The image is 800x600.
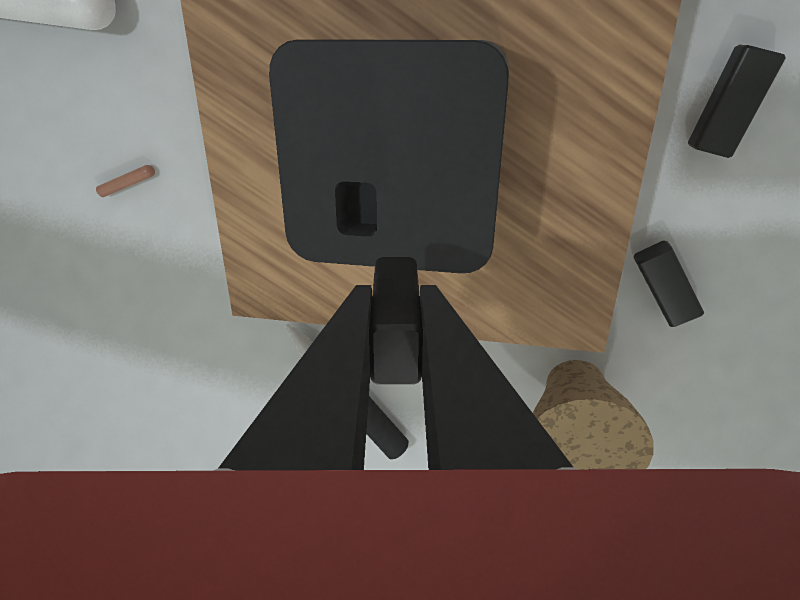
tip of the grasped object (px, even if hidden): (395, 281)
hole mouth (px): (356, 209)
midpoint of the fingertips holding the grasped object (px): (395, 310)
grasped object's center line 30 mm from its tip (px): (396, 345)
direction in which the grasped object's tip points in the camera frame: [-0.01, -0.46, 0.89]
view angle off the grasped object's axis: 25 degrees
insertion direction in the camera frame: [0.19, -0.45, 0.88]
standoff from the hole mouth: 0.0222 m
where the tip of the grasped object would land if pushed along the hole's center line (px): (410, 250)
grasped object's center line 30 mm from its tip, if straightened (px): (367, 342)
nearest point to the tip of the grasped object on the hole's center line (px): (333, 235)
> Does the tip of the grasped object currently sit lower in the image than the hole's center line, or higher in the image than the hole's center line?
lower
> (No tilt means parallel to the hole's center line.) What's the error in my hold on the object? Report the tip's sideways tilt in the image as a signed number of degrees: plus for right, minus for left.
-11°
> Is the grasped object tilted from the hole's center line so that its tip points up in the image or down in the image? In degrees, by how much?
0 degrees
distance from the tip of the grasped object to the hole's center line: 0.0196 m
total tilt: 11 degrees
